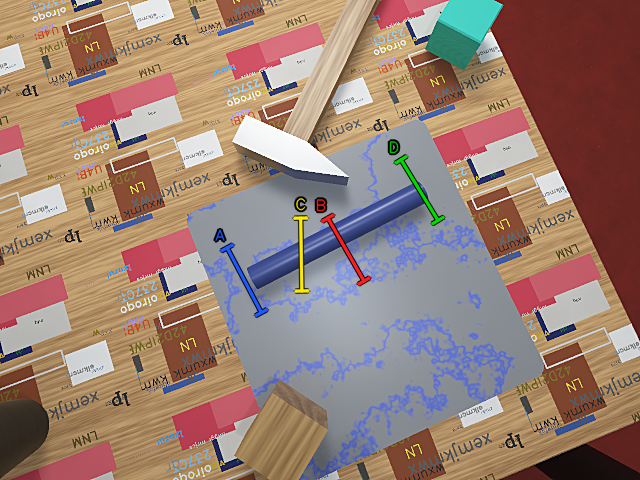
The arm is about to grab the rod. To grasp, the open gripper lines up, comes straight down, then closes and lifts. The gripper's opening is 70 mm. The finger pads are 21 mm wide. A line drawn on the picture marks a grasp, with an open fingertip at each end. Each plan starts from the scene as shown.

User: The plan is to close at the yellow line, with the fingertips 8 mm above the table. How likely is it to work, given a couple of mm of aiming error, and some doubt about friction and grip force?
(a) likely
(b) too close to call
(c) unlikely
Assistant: a

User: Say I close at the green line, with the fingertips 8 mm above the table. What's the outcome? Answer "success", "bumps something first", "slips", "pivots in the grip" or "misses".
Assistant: success
